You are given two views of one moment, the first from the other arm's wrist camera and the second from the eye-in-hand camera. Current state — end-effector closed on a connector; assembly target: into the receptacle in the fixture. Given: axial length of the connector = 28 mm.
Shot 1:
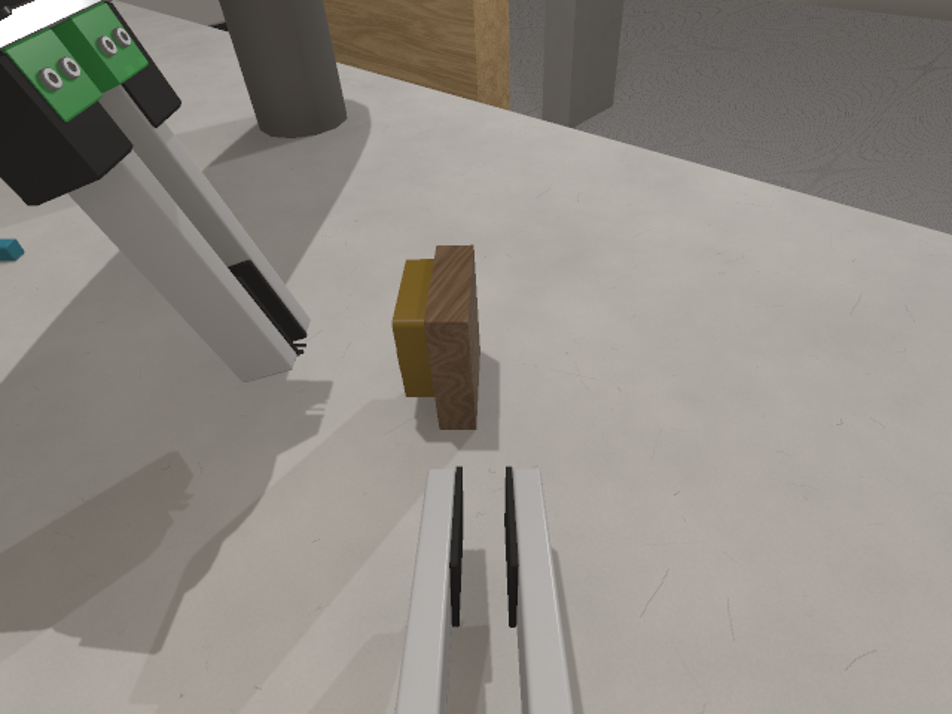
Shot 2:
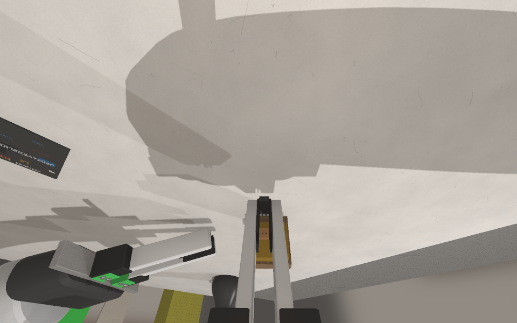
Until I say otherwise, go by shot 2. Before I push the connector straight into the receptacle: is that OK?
Yes. It's lined up and straight, so slide it straight in.
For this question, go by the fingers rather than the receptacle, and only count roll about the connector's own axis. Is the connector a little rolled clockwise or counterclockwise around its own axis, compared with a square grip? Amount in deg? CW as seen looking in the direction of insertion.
Can't tell exactly from this view: somewhere between 6.0° clockwise and 35.0° counterclockwise. I'd look again from closer, or from another side.
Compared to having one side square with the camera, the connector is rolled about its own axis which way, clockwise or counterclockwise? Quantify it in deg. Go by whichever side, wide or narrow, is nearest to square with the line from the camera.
Unclear from this view: probably between 40.0° clockwise and 15.0° counterclockwise. I'd look again from closer, or from another side.
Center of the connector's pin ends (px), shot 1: [304, 348]
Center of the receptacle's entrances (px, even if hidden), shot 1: [400, 347]
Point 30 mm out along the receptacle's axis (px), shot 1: [320, 348]
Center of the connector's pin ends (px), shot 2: [264, 215]
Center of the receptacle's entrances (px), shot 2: [264, 233]
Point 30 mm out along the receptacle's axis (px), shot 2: [264, 218]
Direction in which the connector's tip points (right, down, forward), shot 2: [0.01, 0.69, 0.72]
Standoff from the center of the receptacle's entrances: 36 mm
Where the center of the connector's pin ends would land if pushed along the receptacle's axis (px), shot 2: [264, 233]
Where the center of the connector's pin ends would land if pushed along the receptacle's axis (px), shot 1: [400, 347]
